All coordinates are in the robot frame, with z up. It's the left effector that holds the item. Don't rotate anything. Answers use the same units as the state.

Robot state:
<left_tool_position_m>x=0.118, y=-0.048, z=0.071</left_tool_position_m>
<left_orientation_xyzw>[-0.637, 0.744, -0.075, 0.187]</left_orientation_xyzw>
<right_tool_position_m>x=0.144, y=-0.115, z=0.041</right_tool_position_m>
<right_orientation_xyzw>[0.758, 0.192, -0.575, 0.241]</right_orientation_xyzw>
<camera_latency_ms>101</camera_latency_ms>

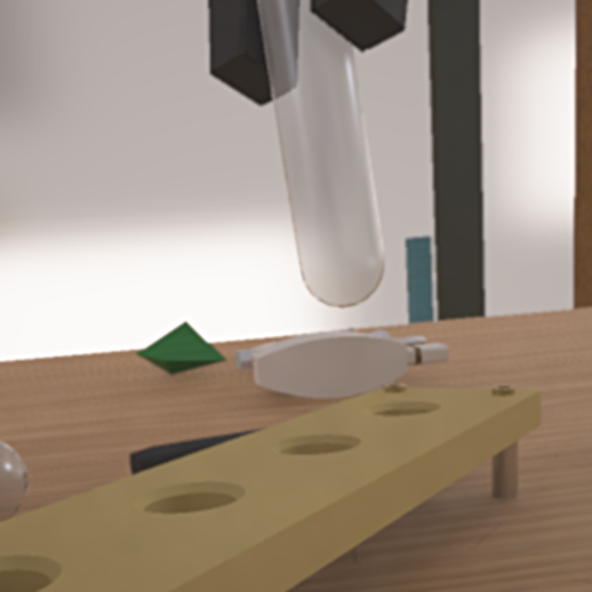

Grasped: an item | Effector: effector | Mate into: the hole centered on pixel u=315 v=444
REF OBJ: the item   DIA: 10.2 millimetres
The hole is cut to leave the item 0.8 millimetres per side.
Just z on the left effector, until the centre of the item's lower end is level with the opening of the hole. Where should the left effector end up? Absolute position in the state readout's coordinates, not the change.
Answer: x=0.118, y=-0.048, z=0.049
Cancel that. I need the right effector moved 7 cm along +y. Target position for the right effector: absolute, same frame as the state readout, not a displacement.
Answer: x=0.144, y=-0.045, z=0.041
